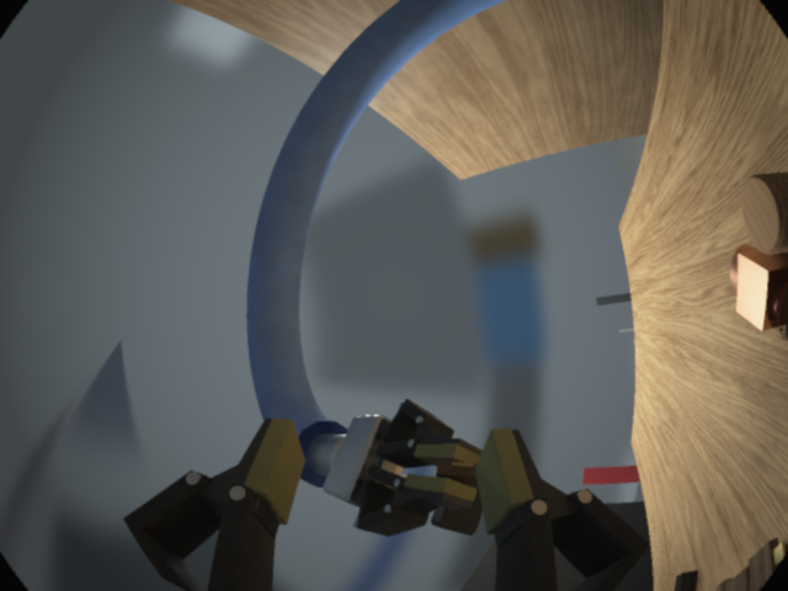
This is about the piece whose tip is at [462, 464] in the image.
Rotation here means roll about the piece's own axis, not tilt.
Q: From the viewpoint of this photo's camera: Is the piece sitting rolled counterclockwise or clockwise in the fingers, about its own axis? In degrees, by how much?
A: counterclockwise, 7°
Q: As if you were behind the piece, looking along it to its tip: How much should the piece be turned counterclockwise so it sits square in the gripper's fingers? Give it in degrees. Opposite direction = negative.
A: 7
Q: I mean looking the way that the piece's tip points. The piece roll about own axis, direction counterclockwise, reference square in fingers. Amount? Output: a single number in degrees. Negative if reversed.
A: -7
